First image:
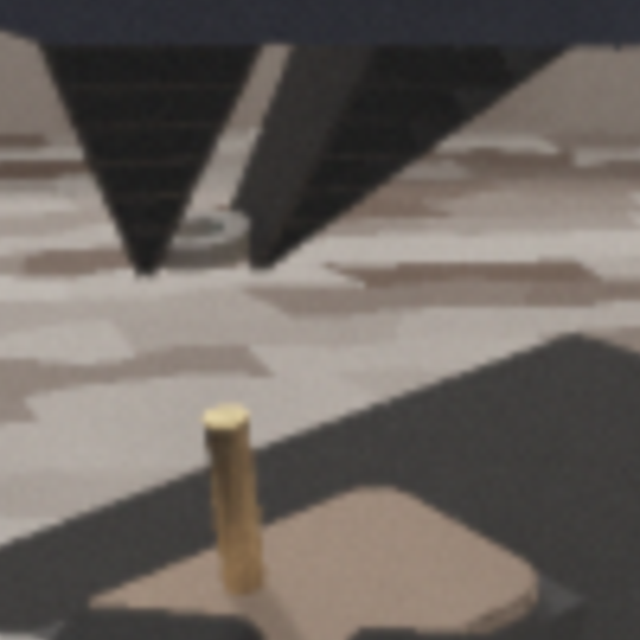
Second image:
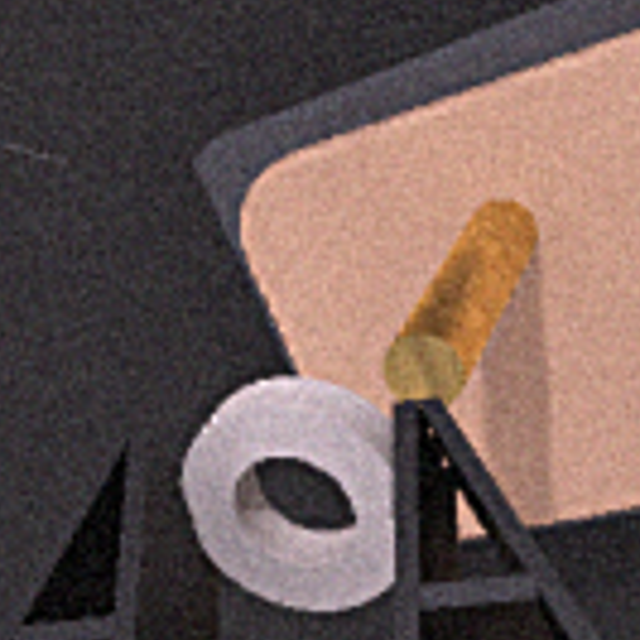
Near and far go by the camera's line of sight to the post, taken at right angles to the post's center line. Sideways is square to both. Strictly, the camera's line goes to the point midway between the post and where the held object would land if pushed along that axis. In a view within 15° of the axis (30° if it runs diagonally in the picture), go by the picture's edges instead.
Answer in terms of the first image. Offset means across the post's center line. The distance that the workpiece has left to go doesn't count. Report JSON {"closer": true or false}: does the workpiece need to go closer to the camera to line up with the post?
{"closer": true}
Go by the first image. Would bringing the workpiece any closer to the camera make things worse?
No
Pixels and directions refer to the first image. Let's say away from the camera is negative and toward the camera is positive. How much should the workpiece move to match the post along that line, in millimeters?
+5.6 mm
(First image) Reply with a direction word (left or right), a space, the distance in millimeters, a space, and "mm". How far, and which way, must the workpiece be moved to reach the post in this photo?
right 1.6 mm
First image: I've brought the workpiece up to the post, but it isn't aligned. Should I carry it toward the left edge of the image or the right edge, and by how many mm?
The right edge, 1.6 mm
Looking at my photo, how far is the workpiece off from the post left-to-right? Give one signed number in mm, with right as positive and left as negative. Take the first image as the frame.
-1.6 mm
